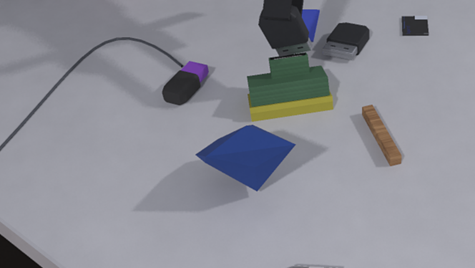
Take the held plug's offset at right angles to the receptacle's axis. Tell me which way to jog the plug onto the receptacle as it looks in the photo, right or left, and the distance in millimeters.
Left, 7 millimeters
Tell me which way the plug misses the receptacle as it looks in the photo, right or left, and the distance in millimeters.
Right, 7 millimeters
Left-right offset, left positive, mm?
-7 mm
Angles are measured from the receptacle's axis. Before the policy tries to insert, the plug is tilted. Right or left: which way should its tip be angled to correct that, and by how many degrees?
Left, 16 degrees
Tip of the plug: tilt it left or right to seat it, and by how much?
Left by 16°
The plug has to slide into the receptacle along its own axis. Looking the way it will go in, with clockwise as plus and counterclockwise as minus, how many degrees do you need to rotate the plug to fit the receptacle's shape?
-19°
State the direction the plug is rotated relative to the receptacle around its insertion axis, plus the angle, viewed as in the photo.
clockwise, 19°
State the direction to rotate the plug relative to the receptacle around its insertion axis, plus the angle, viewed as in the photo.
counterclockwise, 19°
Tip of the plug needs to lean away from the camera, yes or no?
No
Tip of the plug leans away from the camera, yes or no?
Yes
